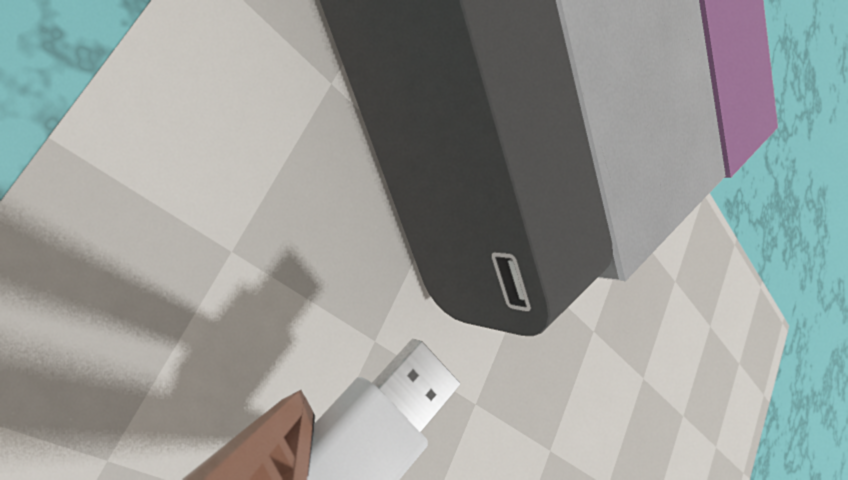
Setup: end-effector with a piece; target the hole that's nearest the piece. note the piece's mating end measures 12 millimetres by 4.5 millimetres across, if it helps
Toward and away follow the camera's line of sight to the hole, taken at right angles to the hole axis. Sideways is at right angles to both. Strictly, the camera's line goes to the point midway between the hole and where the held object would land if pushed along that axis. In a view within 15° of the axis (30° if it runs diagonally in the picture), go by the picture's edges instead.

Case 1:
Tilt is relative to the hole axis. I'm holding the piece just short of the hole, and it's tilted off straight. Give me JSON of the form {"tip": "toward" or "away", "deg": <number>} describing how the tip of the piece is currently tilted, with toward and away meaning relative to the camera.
{"tip": "toward", "deg": 16.7}
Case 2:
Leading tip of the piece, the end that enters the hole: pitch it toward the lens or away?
Away
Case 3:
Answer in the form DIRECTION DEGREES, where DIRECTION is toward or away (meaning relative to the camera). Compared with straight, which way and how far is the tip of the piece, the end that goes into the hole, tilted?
toward 16.7
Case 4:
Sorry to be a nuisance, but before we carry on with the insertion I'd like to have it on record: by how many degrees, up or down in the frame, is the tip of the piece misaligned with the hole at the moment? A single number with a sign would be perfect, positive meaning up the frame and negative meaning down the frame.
+7.2°
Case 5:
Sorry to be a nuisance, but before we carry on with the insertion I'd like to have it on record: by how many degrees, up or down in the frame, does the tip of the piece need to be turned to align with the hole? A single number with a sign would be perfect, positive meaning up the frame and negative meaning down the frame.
-7.2°
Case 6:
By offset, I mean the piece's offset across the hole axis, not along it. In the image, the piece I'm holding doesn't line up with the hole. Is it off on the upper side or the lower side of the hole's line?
lower
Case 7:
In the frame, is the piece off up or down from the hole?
down
